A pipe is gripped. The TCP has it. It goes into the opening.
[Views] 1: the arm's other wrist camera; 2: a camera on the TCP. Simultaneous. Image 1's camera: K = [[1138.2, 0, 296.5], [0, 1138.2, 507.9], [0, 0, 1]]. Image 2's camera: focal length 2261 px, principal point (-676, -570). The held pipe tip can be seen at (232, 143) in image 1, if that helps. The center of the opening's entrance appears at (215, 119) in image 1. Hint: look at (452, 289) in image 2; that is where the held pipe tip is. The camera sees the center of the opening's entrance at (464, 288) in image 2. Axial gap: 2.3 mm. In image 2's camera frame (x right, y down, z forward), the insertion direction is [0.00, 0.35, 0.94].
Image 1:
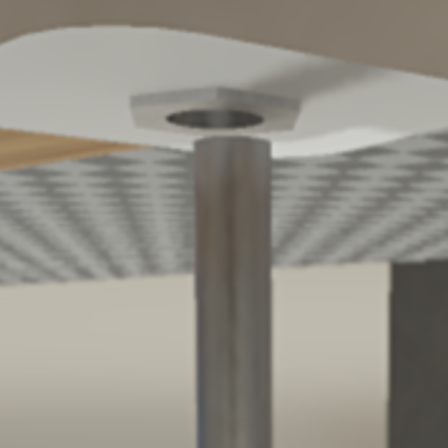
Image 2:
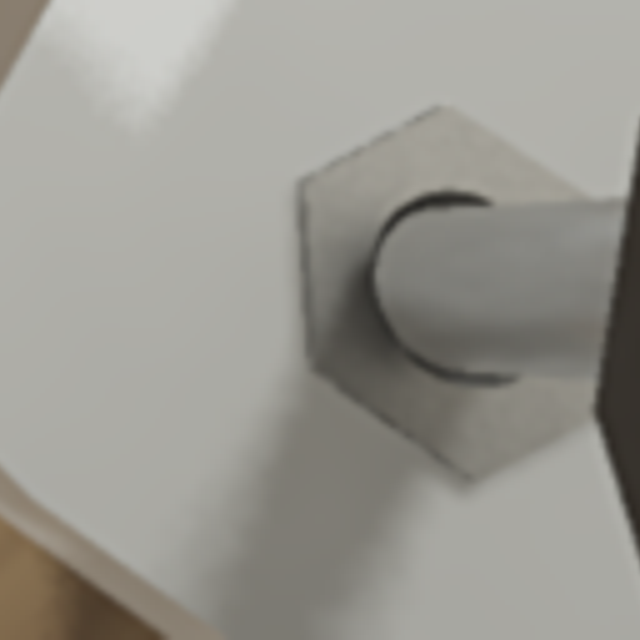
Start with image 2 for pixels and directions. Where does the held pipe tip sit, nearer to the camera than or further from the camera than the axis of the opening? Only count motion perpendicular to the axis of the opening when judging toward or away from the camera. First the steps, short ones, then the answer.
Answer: Image 2: tip at (452, 289), opening at (464, 288)
Image 1: tip at (232, 143), opening at (215, 119)
Let g be the gap along the axis, d the offset away from image 2's camera, and s the offset downward in image 2
s ≈ 0.1 mm
In image 2 it looks -0.6 mm out along the axis: 0.43 g + 0.9 d = -0.6
In image 1 it looks 2.2 mm out along the axis: 0.98 g + 0.01 d - 0.2 s = 2.2
Solving: g = 2.3 mm, d = -1.8 mm
So: nearer
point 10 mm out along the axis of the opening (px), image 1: (215, 221)
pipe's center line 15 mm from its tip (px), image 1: (233, 294)
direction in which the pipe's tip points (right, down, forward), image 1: [0.00, -0.99, -0.14]
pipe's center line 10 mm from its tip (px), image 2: (547, 289)
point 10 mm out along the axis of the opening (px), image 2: (559, 289)
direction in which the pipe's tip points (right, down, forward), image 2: [0.00, 0.35, 0.94]
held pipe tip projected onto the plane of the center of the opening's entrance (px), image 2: (432, 288)
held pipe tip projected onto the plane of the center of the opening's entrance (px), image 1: (232, 119)

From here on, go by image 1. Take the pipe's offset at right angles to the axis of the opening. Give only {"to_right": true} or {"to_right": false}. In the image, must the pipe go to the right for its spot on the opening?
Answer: {"to_right": false}

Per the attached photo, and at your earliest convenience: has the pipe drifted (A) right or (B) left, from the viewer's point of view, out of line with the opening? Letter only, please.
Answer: A
